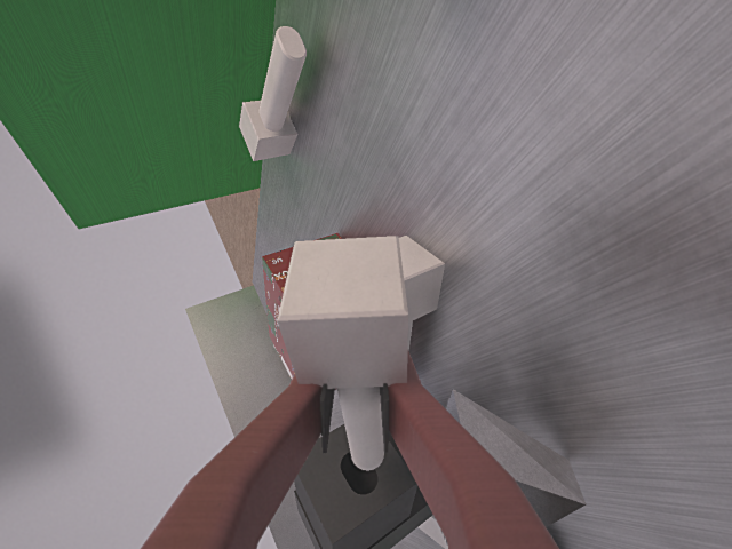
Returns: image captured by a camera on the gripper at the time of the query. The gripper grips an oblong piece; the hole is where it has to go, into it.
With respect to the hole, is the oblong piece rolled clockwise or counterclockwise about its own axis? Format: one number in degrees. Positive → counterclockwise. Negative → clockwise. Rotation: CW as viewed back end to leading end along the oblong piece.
-33
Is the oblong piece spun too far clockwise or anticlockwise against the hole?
clockwise
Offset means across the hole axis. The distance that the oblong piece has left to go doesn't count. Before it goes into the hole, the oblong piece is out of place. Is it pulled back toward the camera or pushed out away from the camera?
Pulled back
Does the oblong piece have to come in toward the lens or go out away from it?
out
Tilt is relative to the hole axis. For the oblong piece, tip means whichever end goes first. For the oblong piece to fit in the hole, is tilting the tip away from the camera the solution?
No
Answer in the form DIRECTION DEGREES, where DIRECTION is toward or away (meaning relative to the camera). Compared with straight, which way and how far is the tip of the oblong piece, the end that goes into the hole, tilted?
away 3
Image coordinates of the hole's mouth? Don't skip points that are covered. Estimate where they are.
[358, 471]
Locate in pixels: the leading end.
[367, 445]
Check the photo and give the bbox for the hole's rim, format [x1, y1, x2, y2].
[340, 450, 377, 494]
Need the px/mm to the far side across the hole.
1.9
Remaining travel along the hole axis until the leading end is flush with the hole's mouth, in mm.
31.9 mm
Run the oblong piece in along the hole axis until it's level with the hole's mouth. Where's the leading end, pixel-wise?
[365, 474]
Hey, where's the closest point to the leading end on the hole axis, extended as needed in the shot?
[360, 442]
